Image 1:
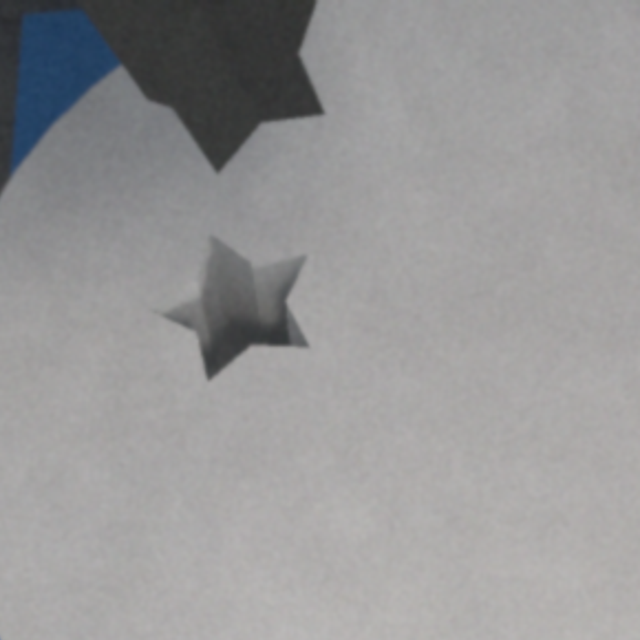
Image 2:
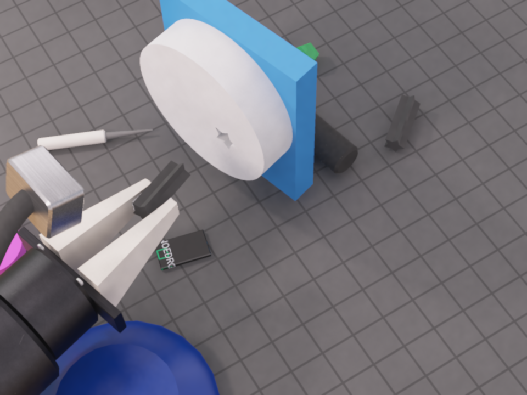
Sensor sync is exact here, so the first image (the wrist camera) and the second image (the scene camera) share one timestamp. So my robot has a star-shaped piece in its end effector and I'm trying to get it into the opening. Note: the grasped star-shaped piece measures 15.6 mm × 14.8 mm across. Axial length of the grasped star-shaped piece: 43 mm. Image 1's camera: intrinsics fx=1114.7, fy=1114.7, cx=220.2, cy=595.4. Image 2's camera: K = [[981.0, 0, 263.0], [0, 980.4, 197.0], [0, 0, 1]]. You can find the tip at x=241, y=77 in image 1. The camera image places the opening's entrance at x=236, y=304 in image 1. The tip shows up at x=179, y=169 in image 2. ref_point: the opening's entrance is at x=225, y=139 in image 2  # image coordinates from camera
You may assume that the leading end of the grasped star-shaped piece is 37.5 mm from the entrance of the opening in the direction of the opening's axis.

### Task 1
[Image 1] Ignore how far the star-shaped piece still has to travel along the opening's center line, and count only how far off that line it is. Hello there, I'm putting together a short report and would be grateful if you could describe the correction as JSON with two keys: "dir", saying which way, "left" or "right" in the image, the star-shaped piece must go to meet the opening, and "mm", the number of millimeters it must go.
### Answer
{"dir": "left", "mm": 4}
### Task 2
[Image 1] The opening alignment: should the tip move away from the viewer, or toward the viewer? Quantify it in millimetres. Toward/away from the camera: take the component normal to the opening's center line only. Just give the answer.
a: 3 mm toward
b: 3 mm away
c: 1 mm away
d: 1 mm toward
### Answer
b
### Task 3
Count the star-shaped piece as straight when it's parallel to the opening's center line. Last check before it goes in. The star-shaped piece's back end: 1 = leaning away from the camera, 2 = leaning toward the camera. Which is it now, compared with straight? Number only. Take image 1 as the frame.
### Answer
2
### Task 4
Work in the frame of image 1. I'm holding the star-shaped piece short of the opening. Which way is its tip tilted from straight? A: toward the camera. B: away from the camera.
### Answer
B
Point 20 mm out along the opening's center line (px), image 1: x=216, y=191
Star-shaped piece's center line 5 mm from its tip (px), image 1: x=222, y=42
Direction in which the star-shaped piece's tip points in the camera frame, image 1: [0.31, 0.10, 0.95]
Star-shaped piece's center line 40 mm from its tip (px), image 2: x=144, y=209
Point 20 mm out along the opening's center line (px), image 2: x=203, y=158
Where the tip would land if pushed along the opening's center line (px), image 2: x=220, y=133
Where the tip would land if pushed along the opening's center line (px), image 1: x=272, y=323
